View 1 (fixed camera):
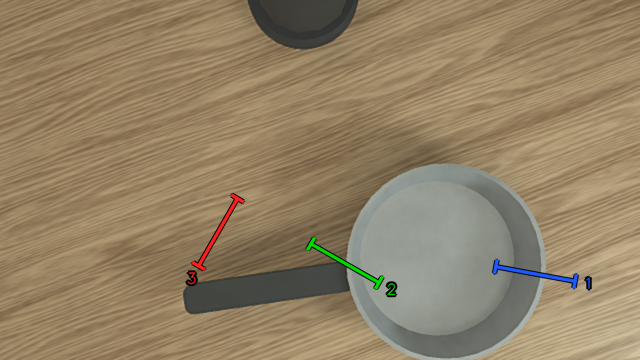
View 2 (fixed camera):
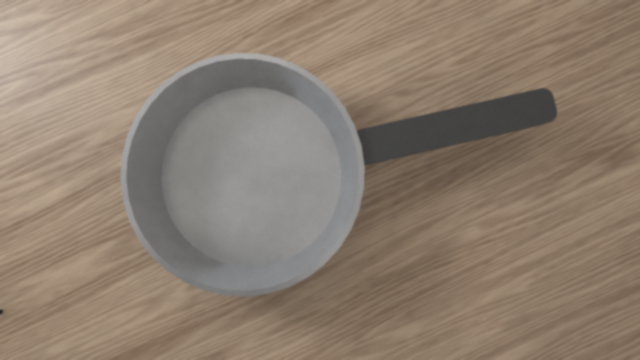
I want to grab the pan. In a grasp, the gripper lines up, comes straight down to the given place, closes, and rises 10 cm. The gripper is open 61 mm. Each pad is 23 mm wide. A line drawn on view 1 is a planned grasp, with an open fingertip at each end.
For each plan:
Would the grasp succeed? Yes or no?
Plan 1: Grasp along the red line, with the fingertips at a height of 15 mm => No
